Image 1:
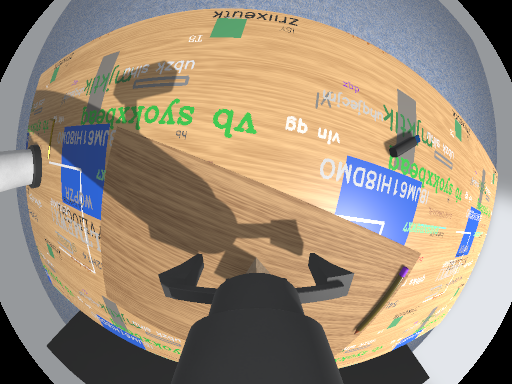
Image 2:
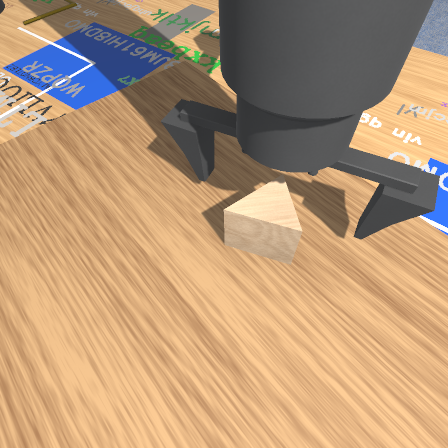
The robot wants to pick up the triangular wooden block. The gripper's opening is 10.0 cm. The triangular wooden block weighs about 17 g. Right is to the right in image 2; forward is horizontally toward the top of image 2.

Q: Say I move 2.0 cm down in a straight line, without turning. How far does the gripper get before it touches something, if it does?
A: About 1.3 cm
